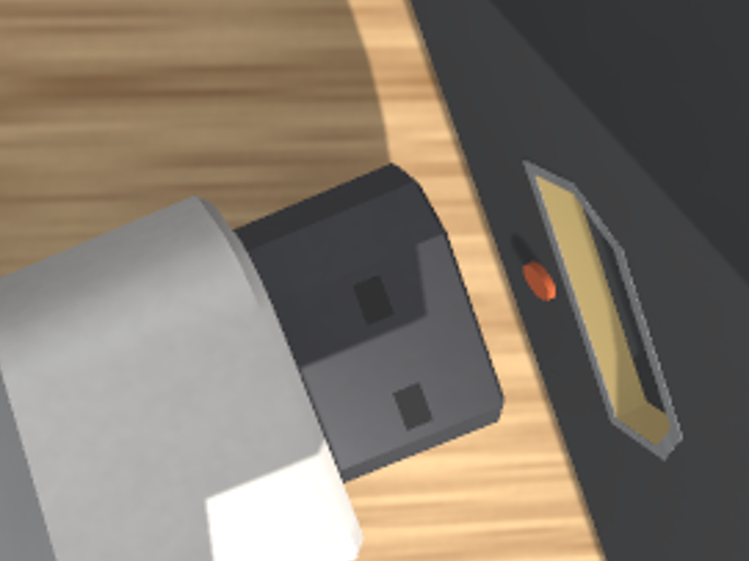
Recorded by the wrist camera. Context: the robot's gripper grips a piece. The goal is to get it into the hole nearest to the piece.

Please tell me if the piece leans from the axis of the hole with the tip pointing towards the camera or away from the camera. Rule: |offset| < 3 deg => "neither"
Towards
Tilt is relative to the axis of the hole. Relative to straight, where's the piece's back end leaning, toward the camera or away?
It's leaning away from the camera.
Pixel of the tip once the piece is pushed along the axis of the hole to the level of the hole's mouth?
[553, 251]
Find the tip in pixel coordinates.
[458, 299]
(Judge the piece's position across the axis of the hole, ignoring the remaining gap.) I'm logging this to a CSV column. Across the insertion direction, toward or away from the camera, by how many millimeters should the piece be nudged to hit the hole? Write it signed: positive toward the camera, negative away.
1.1
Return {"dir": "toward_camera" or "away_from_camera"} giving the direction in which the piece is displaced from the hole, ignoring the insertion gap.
{"dir": "away_from_camera"}
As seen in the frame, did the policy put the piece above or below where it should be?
Above
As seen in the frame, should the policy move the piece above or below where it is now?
Below
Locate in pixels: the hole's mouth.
[609, 319]
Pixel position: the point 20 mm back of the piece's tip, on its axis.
[79, 454]
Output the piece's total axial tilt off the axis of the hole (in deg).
7 deg
